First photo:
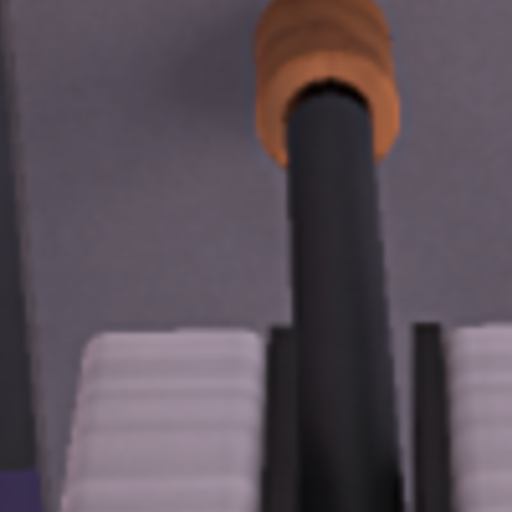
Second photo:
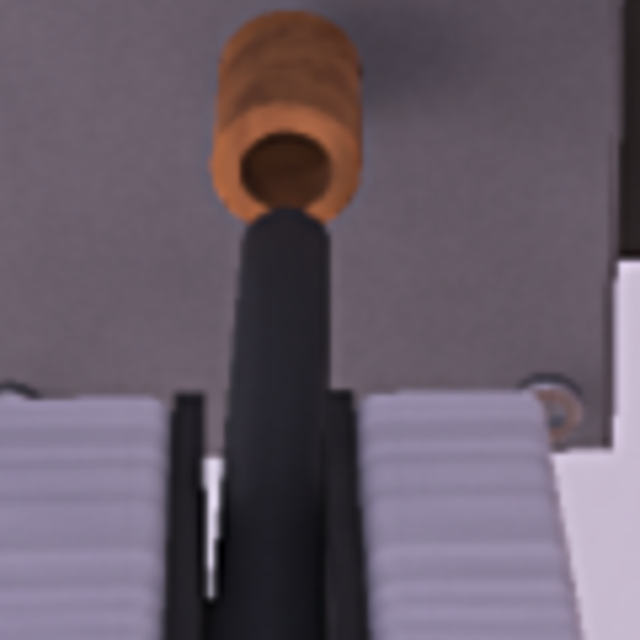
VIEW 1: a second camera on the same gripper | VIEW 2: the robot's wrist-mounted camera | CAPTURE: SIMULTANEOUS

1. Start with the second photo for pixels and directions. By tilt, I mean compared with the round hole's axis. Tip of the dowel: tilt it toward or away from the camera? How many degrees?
Toward, 9°

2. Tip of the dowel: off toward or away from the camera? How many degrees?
Away, 9°

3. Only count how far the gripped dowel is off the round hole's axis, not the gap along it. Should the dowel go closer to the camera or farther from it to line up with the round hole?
Closer
